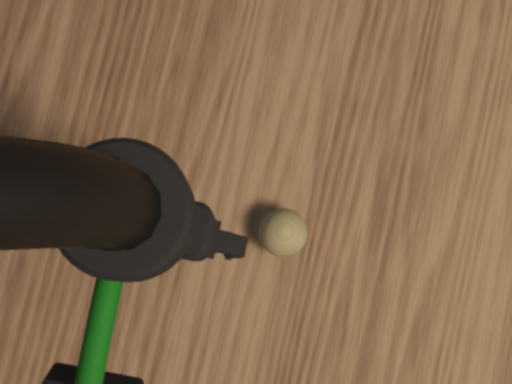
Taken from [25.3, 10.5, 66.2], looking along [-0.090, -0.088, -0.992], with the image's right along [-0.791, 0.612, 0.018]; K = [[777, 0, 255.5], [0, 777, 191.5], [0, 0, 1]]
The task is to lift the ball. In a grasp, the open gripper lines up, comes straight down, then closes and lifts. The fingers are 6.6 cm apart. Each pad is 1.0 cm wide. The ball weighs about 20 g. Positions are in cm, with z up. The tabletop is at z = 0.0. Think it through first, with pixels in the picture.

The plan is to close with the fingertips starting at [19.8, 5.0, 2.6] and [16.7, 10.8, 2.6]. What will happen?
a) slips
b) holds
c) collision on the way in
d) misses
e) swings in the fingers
Open fingertips: [254, 195] and [327, 228]
Their height above the table: 2.6 cm
Way in: clear.
The fingers overlap it by 1.0 cm from their tips.
They meet a corner or a slope.
That's too steep for friction to hold.
Answer: a
